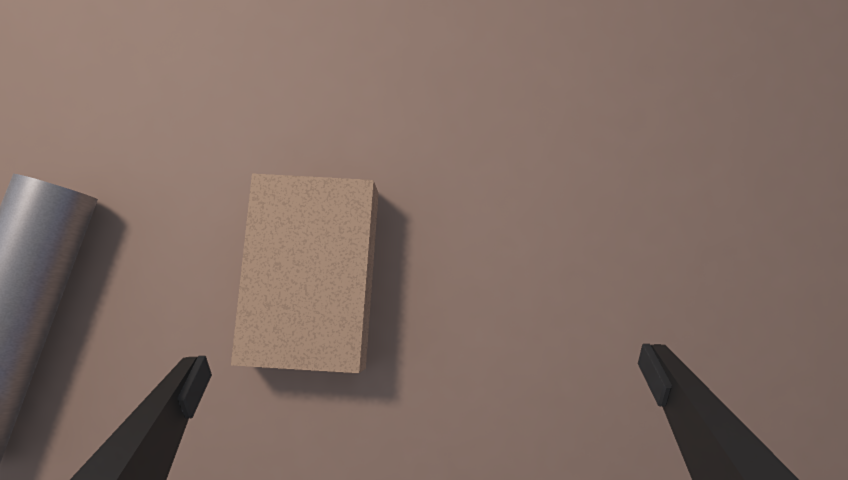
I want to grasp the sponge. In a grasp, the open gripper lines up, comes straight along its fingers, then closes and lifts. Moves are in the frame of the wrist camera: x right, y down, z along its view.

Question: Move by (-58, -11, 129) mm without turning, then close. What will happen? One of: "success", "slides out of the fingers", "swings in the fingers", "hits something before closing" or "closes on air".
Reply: success

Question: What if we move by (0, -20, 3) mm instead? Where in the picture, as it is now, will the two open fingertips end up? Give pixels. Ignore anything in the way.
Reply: (213, 283) and (635, 271)
